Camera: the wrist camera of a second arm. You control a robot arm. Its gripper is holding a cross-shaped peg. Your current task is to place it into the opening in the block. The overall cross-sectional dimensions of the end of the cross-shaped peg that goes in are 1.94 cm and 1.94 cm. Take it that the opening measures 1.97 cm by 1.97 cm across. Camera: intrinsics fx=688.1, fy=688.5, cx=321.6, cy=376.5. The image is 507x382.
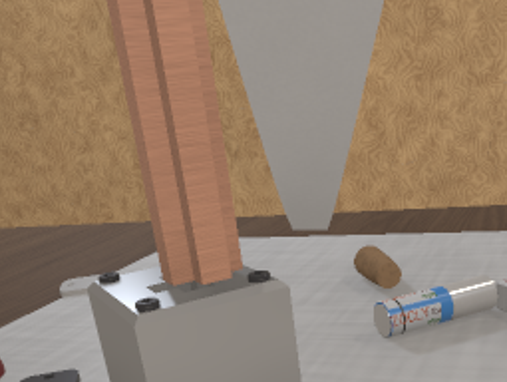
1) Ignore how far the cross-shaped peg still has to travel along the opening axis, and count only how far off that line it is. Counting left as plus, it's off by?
-5 mm
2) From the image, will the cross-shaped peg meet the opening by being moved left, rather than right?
Yes
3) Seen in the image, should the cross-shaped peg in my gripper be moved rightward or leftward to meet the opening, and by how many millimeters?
Leftward, 5 mm
